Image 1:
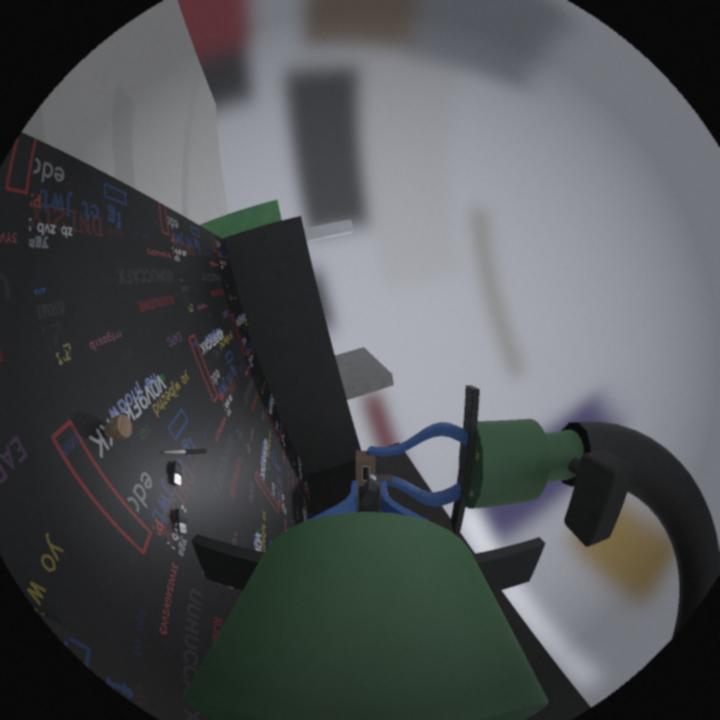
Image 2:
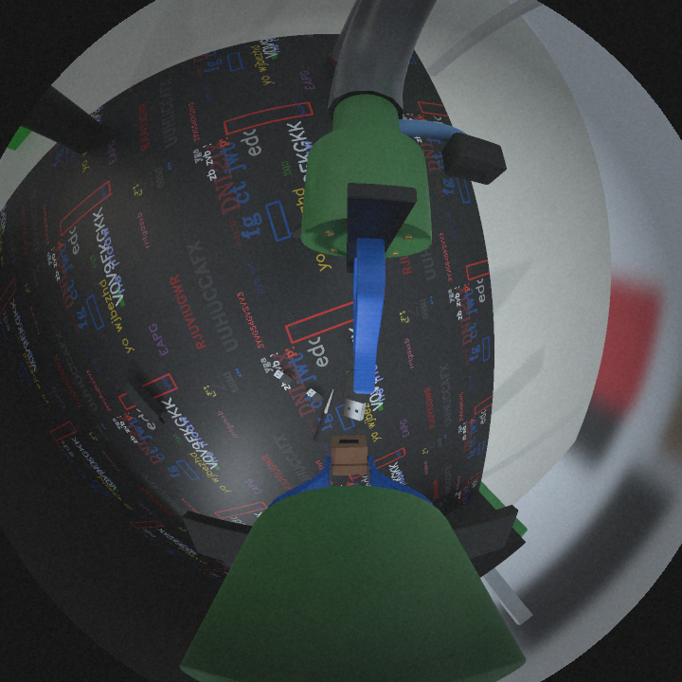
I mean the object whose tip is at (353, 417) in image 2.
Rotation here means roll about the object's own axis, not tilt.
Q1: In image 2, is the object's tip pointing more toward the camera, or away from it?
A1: away

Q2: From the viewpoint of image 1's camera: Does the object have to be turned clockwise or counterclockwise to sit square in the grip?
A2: counterclockwise

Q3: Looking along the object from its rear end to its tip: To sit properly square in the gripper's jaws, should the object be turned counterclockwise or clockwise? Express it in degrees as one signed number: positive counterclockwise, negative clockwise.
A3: 30

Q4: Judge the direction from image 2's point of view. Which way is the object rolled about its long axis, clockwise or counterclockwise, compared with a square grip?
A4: clockwise

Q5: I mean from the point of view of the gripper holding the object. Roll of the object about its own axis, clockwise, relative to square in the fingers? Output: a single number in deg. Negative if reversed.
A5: 30
